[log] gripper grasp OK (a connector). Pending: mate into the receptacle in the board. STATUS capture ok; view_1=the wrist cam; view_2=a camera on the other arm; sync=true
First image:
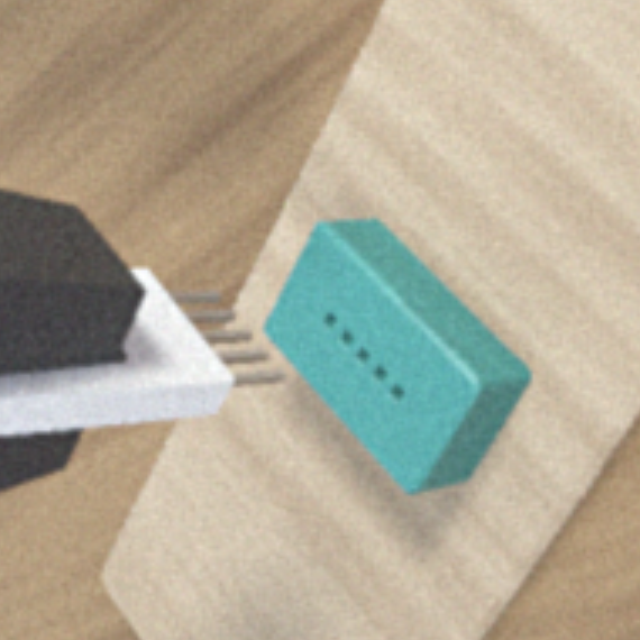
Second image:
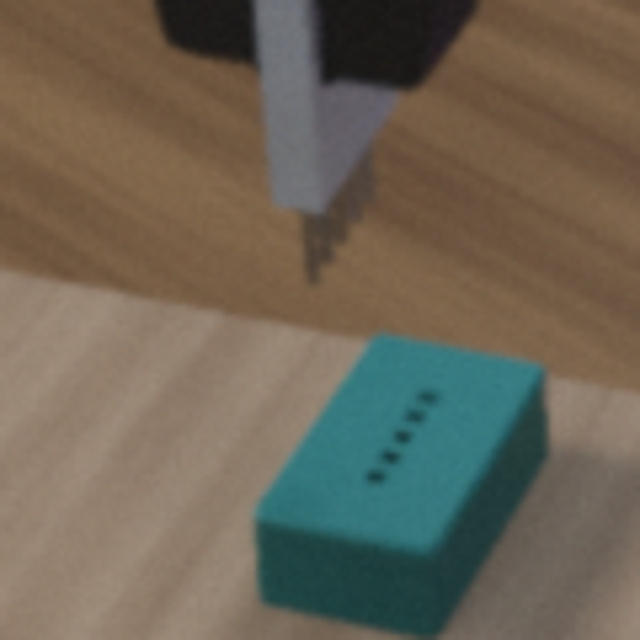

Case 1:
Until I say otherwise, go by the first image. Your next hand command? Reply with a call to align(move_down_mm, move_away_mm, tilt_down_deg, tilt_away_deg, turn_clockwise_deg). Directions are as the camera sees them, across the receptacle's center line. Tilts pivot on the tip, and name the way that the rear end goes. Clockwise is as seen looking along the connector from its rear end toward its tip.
align(3.0, 2.5, 2, -2, 0)
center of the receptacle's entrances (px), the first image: [361, 356]
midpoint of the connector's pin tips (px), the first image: [249, 335]
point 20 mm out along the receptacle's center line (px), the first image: [194, 378]
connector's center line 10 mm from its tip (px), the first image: [152, 341]
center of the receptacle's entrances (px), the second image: [403, 435]
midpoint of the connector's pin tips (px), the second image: [341, 241]
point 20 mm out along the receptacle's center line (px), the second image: [395, 194]
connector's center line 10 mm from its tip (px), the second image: [333, 118]
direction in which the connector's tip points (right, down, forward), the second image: [0.08, 0.77, 0.63]
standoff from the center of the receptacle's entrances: 16 mm
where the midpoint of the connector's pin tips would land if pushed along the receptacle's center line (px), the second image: [349, 428]
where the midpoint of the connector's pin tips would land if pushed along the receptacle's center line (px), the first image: [378, 320]
